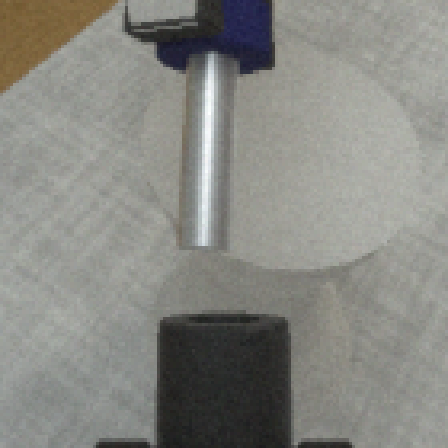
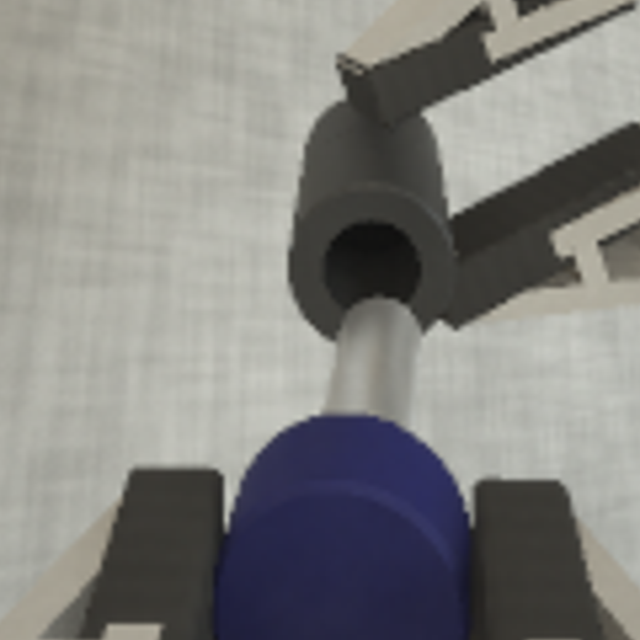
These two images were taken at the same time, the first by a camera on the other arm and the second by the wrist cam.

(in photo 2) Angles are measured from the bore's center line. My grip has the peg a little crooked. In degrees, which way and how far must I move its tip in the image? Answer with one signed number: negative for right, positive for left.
5°
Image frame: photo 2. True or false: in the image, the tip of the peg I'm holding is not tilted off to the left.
True
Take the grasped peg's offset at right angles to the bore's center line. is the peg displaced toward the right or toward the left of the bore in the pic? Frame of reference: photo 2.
toward the right
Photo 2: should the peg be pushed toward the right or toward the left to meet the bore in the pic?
toward the left
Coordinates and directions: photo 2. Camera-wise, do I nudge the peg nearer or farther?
nearer
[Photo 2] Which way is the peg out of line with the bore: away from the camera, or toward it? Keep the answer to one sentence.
It is out of line away from the camera.
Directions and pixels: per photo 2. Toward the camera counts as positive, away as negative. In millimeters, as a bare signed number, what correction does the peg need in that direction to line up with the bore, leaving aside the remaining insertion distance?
2.3
